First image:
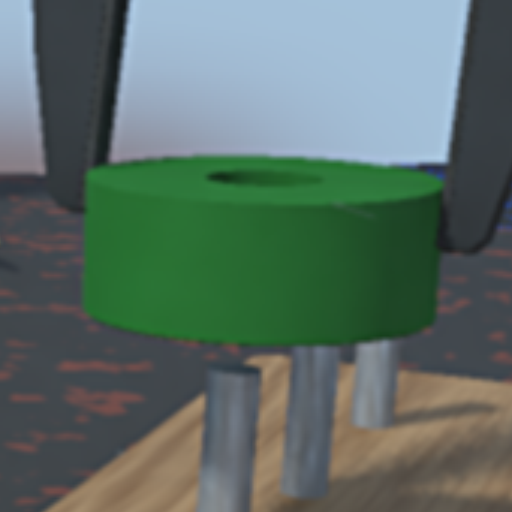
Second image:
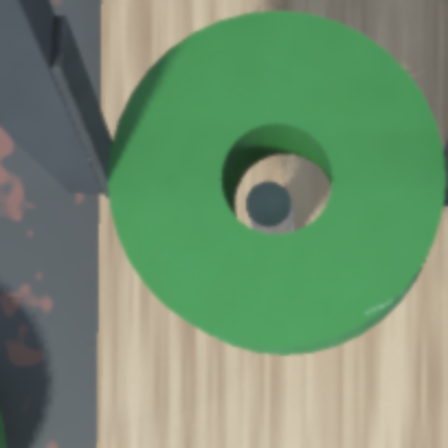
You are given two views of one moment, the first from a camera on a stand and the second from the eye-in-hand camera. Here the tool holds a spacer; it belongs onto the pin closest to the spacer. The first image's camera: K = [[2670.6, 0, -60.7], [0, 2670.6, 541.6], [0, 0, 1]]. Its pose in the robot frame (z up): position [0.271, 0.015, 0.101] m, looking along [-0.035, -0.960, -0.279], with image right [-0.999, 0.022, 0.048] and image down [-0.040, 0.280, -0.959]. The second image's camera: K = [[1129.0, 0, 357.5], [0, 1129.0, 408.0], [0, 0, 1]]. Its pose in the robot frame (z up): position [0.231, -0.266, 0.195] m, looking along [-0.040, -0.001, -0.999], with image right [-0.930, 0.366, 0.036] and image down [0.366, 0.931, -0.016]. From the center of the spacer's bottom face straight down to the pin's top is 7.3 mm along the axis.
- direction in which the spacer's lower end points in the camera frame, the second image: [0.00, 0.01, 1.00]
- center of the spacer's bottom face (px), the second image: (285, 204)
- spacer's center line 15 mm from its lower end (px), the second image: (277, 180)
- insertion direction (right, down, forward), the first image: [-0.05, 0.96, 0.28]
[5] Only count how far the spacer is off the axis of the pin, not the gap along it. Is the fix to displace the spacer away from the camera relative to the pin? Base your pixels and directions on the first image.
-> Yes
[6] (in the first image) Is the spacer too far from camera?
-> No
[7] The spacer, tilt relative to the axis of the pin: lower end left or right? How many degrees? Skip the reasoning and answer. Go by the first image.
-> right, 2 deg
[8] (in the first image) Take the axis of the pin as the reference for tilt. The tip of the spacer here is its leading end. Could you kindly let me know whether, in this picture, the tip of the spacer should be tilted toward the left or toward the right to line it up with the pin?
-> The tip should be tilted toward the left.
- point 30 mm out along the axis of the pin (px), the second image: (257, 153)
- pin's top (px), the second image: (268, 204)
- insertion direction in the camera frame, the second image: [-0.04, 0.02, 1.00]
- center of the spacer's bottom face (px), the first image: (258, 312)
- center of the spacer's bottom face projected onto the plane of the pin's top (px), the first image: (253, 373)
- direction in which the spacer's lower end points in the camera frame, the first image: [-0.01, 0.96, 0.27]
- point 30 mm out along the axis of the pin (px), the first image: (255, 117)
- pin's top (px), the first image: (234, 368)
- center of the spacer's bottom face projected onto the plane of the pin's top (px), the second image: (286, 214)
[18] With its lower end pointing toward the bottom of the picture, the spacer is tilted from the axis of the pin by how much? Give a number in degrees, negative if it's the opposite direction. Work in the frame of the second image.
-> 0
